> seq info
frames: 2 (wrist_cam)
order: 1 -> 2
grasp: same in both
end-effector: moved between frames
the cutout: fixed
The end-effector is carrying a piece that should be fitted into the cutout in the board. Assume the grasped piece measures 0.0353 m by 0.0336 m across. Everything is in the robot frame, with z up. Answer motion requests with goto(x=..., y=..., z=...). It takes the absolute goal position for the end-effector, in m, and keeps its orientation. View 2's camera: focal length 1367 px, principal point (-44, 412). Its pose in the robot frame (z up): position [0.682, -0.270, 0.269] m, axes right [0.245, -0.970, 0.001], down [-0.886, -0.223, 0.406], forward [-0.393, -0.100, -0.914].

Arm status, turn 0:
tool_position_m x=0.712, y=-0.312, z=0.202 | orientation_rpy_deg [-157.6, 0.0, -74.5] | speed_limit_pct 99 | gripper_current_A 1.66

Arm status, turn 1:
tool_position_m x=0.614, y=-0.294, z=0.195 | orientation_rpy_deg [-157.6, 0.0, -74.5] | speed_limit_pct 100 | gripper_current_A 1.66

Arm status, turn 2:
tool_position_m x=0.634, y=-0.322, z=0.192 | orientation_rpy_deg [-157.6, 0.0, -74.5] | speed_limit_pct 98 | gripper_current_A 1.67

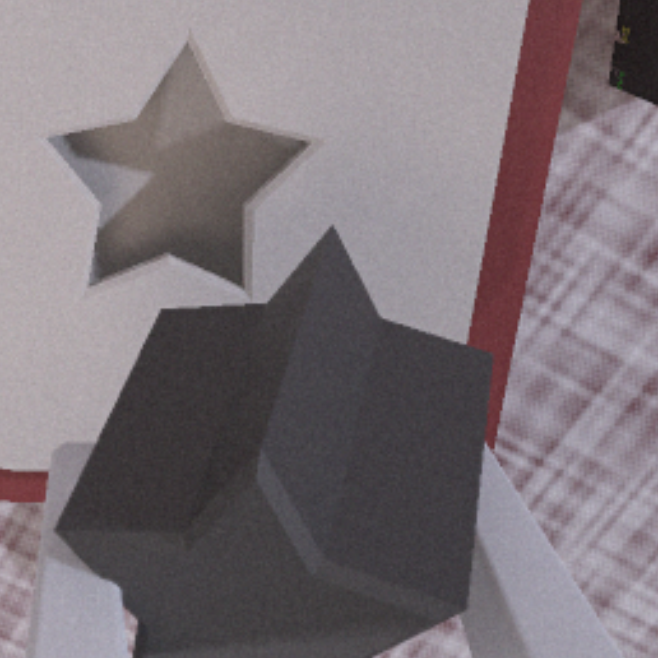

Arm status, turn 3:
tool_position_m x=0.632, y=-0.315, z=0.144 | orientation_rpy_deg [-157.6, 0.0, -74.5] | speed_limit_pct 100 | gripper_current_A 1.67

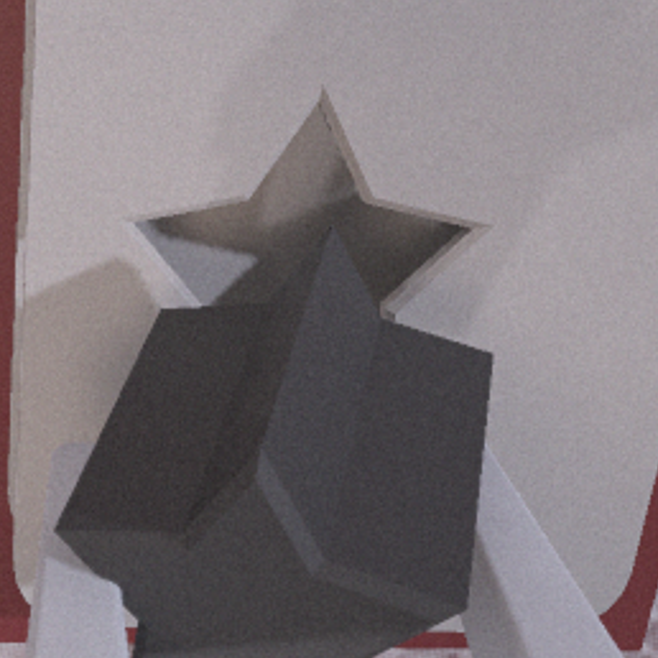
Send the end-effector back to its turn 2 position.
goto(x=0.634, y=-0.322, z=0.192)
